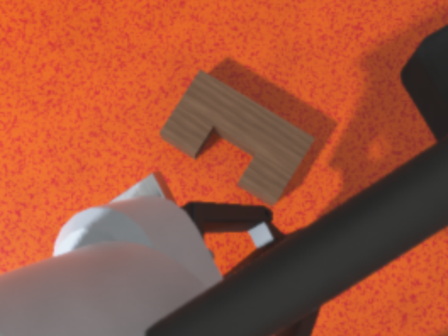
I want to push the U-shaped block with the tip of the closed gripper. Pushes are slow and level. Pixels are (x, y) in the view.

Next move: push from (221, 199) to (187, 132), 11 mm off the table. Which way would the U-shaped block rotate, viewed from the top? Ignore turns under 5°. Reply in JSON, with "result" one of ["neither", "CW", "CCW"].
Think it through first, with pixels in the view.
In the view, it goes mostly up.
The center of mass is at (238, 135).
The push's line passes left of the center of mass.
Pushing up, left of the center of mass, turns it clockwise.
Answer: {"result": "CW"}
